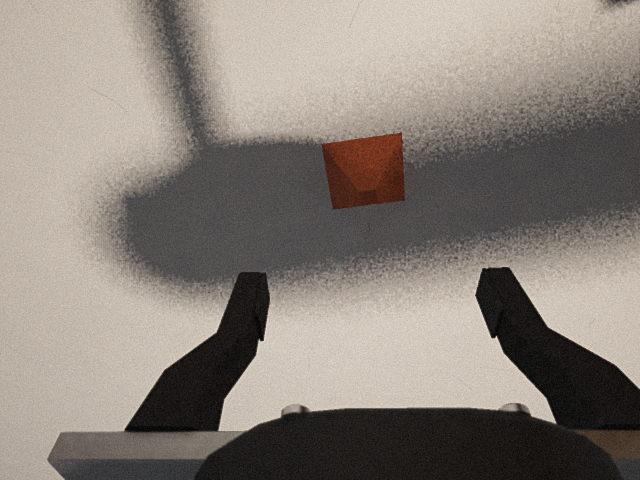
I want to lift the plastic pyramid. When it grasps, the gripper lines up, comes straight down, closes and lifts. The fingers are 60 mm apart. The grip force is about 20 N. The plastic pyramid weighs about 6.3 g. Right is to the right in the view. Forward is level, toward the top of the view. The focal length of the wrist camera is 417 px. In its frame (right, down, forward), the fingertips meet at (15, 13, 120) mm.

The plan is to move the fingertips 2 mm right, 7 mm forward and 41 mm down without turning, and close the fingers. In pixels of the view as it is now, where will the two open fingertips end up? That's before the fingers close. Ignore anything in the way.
(284, 189) and (454, 185)

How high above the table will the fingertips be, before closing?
21 mm

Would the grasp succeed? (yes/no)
no
